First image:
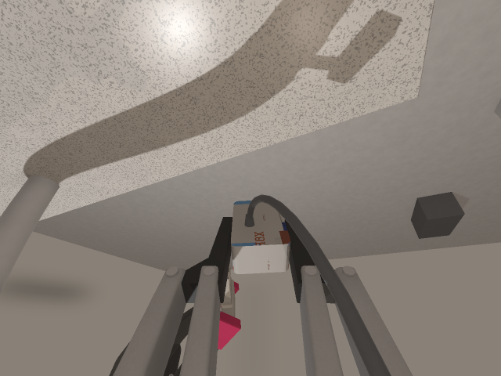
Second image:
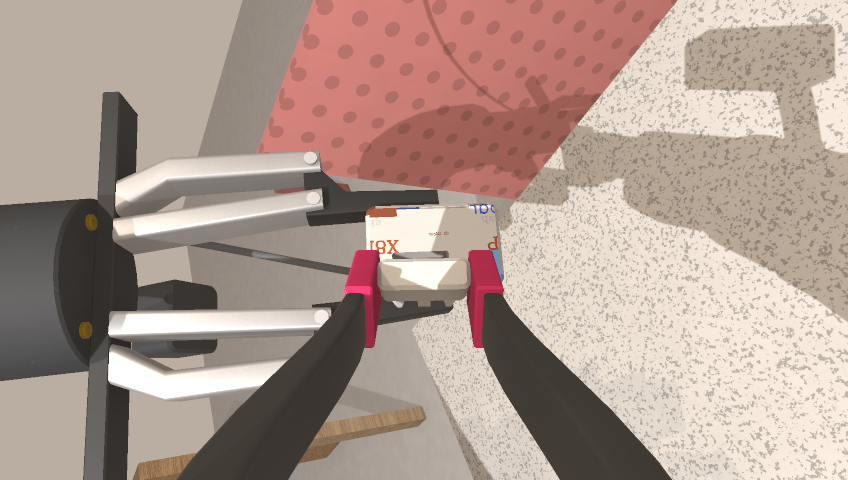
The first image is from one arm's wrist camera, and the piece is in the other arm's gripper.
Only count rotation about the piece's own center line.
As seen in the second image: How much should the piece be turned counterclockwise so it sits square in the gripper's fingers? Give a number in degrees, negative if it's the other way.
-1

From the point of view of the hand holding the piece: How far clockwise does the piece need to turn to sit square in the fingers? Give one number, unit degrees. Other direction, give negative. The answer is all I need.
1

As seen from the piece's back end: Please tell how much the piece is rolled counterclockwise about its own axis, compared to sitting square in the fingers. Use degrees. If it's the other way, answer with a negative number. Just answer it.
1
